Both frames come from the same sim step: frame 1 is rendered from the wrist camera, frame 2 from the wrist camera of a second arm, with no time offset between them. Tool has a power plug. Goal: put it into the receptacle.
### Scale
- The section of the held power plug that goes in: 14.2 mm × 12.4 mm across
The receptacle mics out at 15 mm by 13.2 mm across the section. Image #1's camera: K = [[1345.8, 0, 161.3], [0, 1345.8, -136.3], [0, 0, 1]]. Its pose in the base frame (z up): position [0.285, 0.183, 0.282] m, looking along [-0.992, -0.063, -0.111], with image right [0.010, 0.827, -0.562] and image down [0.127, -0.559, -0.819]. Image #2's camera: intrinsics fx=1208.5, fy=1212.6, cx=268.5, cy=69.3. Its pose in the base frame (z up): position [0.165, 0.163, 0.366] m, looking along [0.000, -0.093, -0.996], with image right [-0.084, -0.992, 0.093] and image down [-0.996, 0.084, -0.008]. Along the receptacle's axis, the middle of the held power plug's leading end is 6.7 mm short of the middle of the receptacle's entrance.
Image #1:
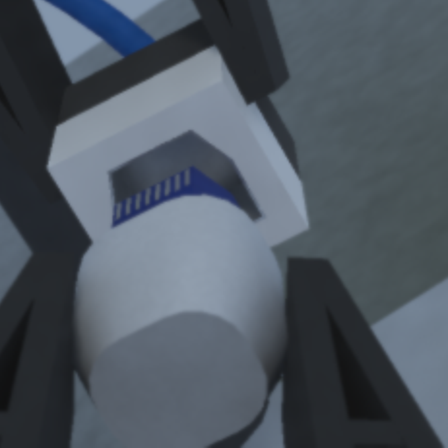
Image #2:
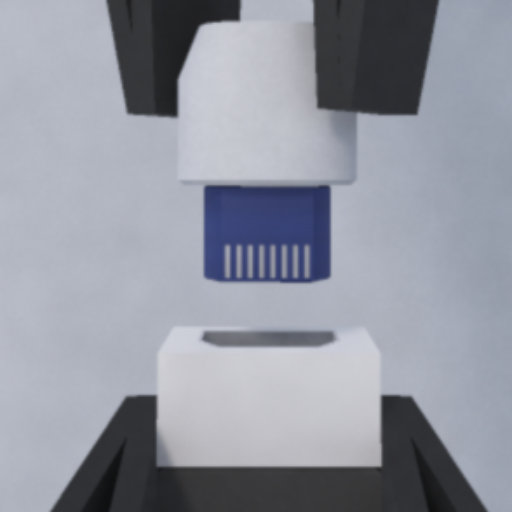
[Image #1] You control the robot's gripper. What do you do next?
It's lined up and straight, so push it straight in.
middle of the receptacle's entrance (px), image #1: (178, 198)
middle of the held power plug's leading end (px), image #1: (180, 229)
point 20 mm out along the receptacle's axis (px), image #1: (176, 293)
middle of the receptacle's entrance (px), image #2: (268, 339)
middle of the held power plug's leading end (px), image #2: (267, 277)
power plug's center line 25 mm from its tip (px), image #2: (267, 56)
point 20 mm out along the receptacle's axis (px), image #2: (268, 159)
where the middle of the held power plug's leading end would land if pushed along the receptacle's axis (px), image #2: (267, 338)
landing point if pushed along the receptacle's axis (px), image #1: (181, 200)
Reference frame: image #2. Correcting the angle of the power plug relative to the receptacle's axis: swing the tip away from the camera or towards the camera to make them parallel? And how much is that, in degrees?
0 degrees
